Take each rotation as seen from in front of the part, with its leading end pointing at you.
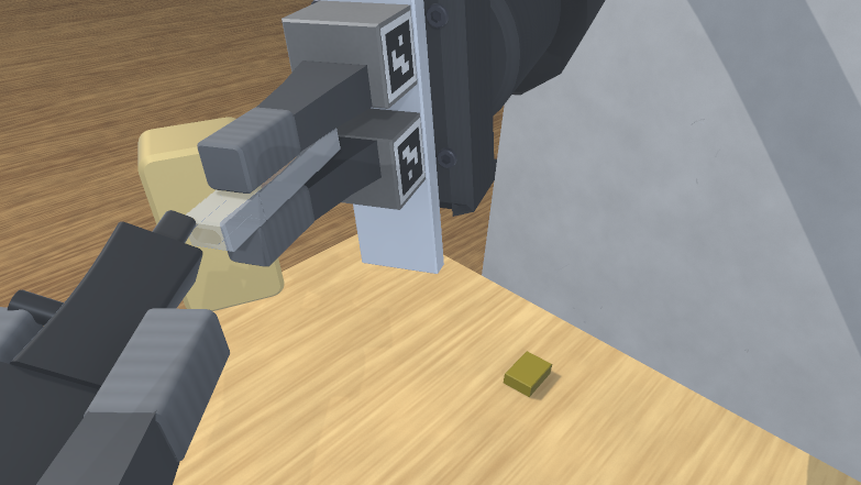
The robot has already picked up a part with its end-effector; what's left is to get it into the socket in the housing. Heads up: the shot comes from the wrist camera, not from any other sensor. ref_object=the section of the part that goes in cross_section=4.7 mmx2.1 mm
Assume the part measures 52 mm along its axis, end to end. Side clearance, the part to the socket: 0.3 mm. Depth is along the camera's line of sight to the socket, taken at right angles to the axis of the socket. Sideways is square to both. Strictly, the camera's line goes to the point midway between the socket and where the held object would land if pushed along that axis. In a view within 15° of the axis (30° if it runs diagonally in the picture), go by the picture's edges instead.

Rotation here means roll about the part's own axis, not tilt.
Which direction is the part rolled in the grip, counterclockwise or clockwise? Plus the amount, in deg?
counterclockwise, 26.4°
